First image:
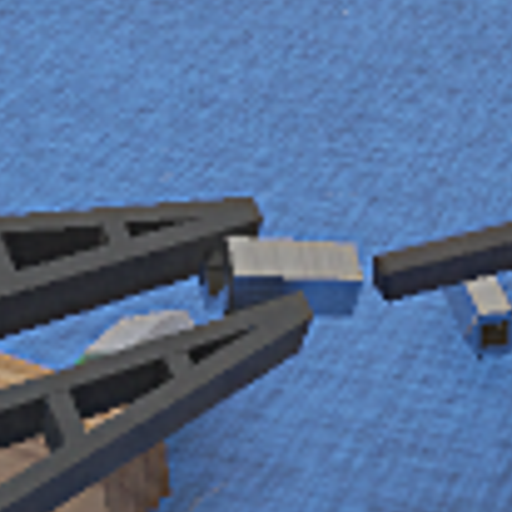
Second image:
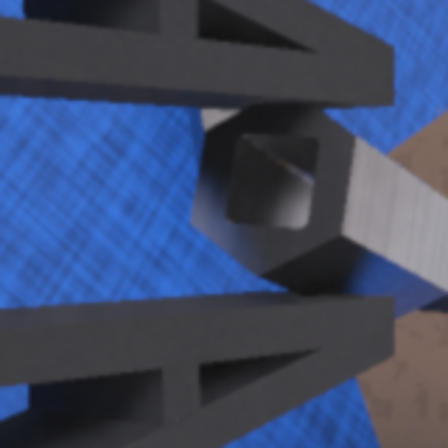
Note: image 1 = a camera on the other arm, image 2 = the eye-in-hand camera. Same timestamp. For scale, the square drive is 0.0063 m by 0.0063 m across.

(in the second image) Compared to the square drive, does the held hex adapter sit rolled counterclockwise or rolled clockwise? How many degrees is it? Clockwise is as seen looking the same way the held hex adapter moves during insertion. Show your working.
Across its leading end, its midline runs from (379, 323) to (401, 171)
Matched to the square drive, that would run from (416, 316) to (365, 179)
So it's rolled about 30° clockwise
=> 30° clockwise
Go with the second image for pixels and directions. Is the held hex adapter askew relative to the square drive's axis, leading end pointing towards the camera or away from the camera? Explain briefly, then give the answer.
Leading end at (390, 247)
20 mm back along its center line: (291, 191)
If it were straight, that would be at (224, 227)
The difference has a component of 52.5 px towards the camera
At about 9.49 px/mm, that's 52.5 / 9.49 = 5.5 mm
Its back end leans asin(5.5 / 20) = 16° that way, so its leading end points away from the camera
=> away
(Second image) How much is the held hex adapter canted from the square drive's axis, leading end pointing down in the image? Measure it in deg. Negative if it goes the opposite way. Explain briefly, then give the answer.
Leading end at (390, 247)
20 mm back along its center line: (291, 191)
If it were straight, that would be at (224, 227)
The difference has a component of 42.8 px up in the image
At about 13.27 px/mm, that's 42.8 / 13.27 = 3.2 mm
Its back end leans asin(3.2 / 20) = 9° that way, so its leading end points down in the image
=> +9
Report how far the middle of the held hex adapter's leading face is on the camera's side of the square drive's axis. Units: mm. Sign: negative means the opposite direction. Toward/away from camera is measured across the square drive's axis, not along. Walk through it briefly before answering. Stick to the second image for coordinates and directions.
The second image: leading end at (390, 247), square drive at (428, 265)
The first image: leading end at (344, 280), square drive at (377, 279)
Let g be the gap along the axis, d the offset away from the second image's camera, and s the offset downward in the second image
s ≈ -1.2 mm
In the second image it looks 3.4 mm out along the axis: 0.62 g + 0.79 d + 0.01 s = 3.4
In the first image it looks 5.5 mm out along the axis: 0.94 g + 0.3 d - 0.12 s = 5.5
Solving: g = 5.8 mm, d = -0.2 mm
=> +0.2
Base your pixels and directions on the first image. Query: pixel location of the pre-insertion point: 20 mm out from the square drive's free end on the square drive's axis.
(266, 307)
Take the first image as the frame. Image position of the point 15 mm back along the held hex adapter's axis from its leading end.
(263, 277)
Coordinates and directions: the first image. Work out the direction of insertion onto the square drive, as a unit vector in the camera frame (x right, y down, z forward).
[0.91, -0.22, 0.35]
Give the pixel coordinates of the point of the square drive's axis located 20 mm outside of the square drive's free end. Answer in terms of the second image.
(273, 248)
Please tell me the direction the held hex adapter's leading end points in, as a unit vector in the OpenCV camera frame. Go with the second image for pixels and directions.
[0.39, 0.19, 0.90]
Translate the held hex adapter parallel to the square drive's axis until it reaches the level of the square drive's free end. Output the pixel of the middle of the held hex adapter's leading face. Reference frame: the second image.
(431, 251)
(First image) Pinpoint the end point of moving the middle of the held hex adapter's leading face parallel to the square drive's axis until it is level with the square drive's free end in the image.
(375, 272)
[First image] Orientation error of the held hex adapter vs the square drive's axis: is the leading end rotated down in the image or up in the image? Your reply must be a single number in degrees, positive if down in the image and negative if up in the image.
+15
